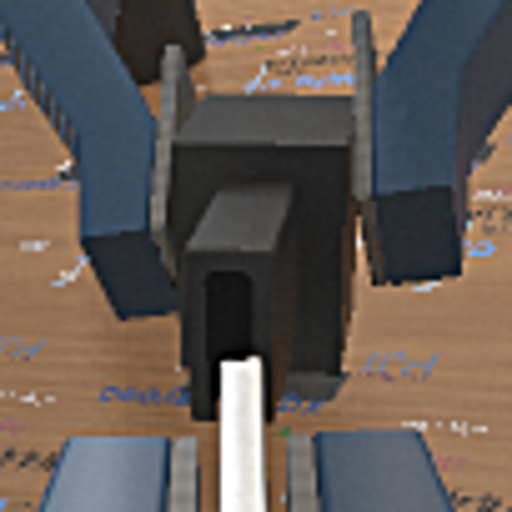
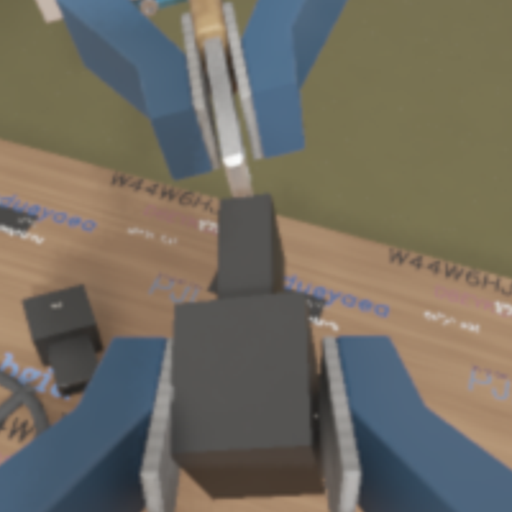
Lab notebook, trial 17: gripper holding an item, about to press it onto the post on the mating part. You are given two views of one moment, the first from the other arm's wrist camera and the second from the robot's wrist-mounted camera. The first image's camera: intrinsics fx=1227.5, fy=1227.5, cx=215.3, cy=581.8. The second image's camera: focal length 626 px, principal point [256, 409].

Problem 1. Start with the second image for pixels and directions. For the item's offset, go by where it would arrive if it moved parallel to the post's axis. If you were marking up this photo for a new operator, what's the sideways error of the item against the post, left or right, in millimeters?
Right, 1.1 mm
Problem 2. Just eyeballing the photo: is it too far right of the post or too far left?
It's too far right.
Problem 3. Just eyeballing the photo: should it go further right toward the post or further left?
It should go further left.
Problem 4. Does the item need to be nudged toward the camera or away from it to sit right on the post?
Away from it
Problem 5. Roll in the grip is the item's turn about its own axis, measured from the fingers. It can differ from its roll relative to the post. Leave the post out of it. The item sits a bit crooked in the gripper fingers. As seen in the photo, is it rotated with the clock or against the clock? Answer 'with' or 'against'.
against
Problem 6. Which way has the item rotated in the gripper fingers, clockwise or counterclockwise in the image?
Counterclockwise
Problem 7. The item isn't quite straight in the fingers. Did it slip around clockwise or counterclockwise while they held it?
It slipped around counterclockwise, 9.6 degrees.
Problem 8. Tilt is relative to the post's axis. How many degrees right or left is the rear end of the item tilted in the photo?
8.3° left.
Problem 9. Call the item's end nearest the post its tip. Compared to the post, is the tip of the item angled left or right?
Right.
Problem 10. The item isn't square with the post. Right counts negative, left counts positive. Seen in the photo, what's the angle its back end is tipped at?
8.3°
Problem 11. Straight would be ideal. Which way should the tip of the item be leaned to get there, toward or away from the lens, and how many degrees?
Away from the lens, 5.2°
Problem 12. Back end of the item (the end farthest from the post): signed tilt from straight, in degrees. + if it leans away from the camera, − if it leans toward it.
5.2°
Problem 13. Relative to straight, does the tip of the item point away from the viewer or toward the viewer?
toward
